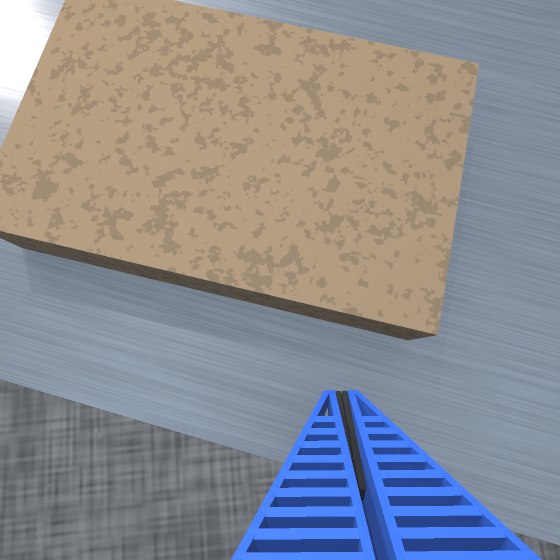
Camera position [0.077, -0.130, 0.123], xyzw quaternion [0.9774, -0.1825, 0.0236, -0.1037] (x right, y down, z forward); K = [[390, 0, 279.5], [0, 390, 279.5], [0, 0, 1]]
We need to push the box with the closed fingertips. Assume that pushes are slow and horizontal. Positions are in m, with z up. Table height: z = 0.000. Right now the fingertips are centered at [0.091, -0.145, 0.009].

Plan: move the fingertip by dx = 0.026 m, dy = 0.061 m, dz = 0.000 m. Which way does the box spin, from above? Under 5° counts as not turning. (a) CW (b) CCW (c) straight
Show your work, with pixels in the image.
The push goes from [340, 396] to [339, 179].
In the image, it goes mostly up.
The center of mass is at [241, 159].
The push's line passes right of the center of mass.
Pushing up, right of the center of mass, turns it counterclockwise.
Answer: b

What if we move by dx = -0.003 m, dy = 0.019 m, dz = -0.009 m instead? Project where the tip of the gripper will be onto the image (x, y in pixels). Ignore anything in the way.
[302, 339]

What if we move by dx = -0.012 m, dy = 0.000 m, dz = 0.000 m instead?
[301, 412]
